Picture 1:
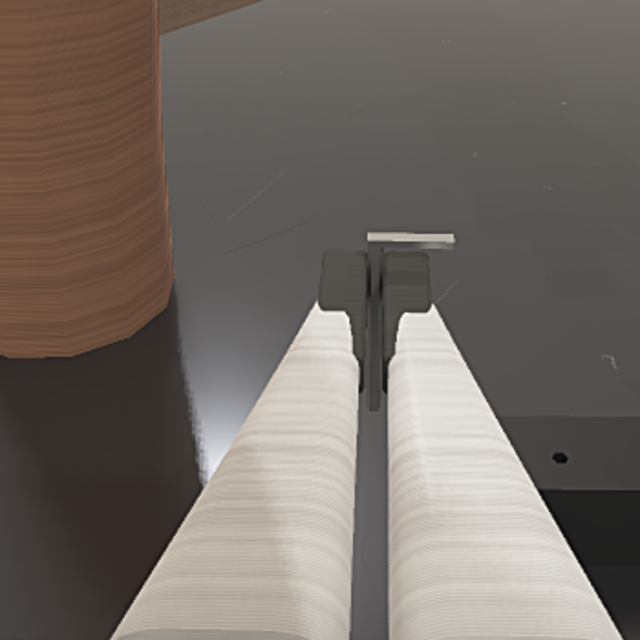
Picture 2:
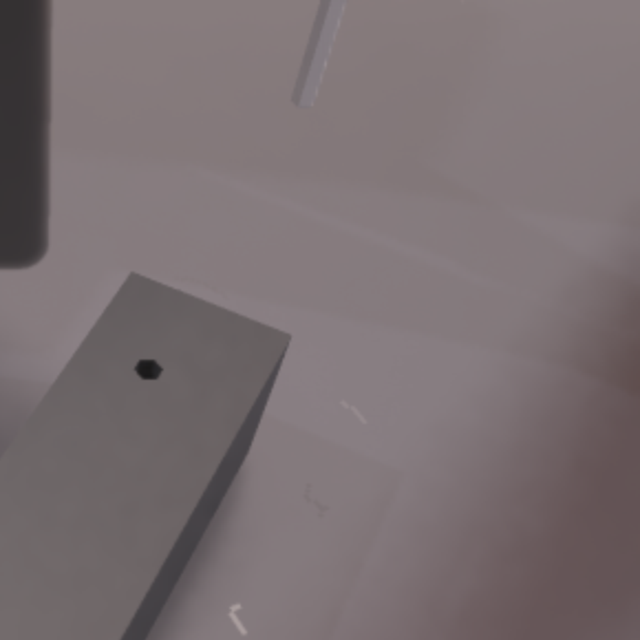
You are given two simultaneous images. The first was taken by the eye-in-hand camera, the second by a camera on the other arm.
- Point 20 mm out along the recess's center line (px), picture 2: (176, 250)
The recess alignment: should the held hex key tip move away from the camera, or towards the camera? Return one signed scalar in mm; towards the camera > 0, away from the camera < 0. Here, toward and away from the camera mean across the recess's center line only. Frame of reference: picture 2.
41.3
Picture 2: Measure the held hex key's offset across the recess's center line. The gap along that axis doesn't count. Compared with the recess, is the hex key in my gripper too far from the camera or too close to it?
It's too far from the camera.
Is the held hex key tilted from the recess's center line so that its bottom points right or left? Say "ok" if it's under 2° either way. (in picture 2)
ok
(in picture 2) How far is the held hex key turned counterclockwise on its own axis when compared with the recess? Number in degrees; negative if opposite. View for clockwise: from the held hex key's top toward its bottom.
-1
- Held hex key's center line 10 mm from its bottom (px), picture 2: (323, 34)
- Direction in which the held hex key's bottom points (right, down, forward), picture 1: [-0.01, 0.86, 0.52]
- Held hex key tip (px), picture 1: (373, 407)
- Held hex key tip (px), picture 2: (302, 101)
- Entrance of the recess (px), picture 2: (148, 369)
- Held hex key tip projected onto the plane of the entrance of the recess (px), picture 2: (277, 182)
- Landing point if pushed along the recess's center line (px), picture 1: (371, 452)
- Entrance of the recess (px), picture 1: (560, 458)
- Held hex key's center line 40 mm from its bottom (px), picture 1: (375, 252)
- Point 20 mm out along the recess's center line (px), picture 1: (572, 389)
